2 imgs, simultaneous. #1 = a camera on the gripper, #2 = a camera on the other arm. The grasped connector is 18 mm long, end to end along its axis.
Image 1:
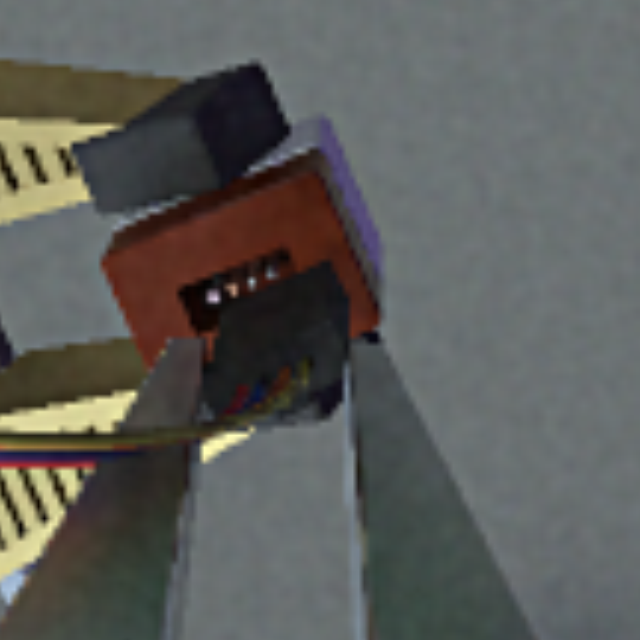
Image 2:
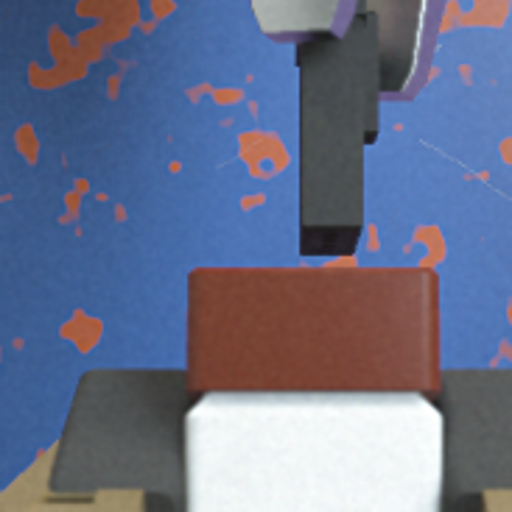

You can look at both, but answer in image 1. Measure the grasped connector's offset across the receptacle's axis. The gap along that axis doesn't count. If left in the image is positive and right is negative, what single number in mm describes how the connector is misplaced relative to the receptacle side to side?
-4.4 mm

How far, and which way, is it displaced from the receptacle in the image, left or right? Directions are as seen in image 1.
4.4 mm right

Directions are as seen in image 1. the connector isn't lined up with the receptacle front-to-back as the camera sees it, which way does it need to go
back, away from the camera

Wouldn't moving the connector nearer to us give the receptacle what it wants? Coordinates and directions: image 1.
No

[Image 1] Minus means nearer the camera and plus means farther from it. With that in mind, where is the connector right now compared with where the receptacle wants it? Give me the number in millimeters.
-1.5 mm

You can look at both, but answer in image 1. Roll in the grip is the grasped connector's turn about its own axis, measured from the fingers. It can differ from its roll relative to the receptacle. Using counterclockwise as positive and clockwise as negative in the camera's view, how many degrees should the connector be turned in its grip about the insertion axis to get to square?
-27°

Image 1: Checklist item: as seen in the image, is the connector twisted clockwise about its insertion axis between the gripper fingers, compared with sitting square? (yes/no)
No

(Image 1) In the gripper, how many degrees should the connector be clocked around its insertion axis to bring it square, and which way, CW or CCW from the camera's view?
27° CW
